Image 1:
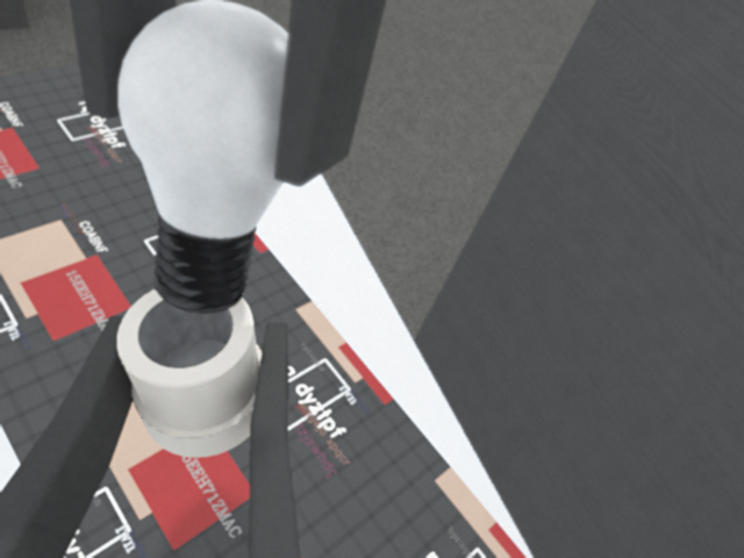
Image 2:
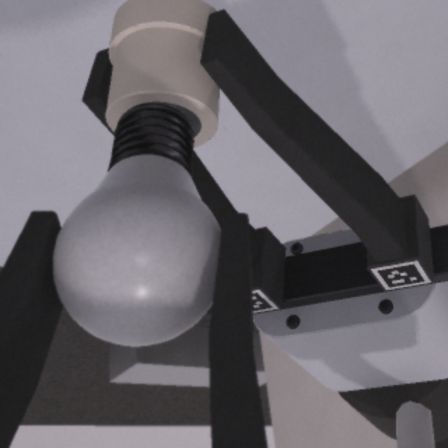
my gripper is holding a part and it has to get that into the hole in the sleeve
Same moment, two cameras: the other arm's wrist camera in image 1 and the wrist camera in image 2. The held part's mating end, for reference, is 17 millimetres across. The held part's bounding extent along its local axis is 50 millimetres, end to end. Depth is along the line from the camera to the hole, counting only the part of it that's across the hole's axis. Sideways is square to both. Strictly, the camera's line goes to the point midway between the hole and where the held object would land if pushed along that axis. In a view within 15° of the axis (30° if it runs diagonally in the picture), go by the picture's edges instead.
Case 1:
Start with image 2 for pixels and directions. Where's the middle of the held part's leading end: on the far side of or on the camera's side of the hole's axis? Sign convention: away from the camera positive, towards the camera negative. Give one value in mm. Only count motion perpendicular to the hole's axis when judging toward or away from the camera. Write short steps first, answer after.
Image 2: leading end at (155, 131), hole at (162, 123)
Image 1: leading end at (200, 286), hole at (186, 328)
Let g be the gap along the axis, d the offset away from image 2's camera, and s the offset to the right in image 2
s ≈ -1.3 mm
In image 2 it looks 1.9 mm out along the axis: 0.84 g + 0.54 d = 1.9
In image 1 it looks 4.6 mm across the axis (right is positive): -0.88 d + 0.48 s = 4.6
Solving: g = 6.1 mm, d = -5.9 mm
Final answer: -5.9
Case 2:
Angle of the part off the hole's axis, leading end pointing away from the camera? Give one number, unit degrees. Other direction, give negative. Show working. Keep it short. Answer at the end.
If it were straight, the part would be seen about 58° from end-on
It's seen about 40° from end-on
Its tail end leans 58 - 40 = 18° towards the camera, so its leading end points away from the camera
Final answer: 18
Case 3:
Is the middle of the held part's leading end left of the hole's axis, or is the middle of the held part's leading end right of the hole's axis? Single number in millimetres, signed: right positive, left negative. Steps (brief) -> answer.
Leading end at (155, 131), hole at (162, 123)
Gap along the axis ≈ 6.0 mm
Pushed straight in, it lands at (157, 108)
Its miss has a component of 6.2 px left
Scale that way ≈ 4.58 px/mm
Offset = 6.2 / 4.58 = 1.4 mm
Final answer: -1.4
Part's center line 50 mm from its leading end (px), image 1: (235, 9)
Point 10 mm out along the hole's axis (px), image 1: (176, 296)
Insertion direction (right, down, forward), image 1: [-0.08, 0.64, 0.76]
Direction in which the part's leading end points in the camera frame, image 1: [-0.26, 0.79, 0.56]
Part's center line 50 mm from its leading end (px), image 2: (134, 328)
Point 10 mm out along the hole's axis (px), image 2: (158, 161)
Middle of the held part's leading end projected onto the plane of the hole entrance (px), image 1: (205, 306)
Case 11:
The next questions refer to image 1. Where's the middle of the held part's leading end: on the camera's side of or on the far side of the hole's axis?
Far side
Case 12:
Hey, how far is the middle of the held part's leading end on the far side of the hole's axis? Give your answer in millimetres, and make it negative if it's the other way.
4.2
